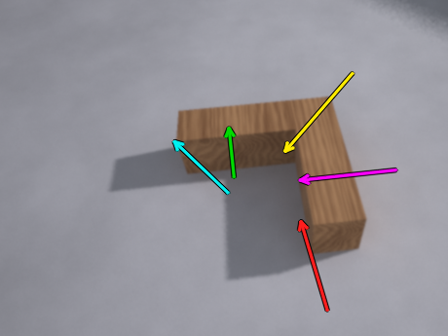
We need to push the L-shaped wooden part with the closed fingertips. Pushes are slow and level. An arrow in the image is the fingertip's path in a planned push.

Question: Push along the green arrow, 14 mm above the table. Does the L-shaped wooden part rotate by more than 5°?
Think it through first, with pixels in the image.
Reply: The push goes from (234, 177) to (229, 128).
In the image, it goes mostly up.
The center of mass is at (284, 154).
The push's line passes left of the center of mass.
Pushing up, left of the center of mass, turns it clockwise.
Answer: Yes.
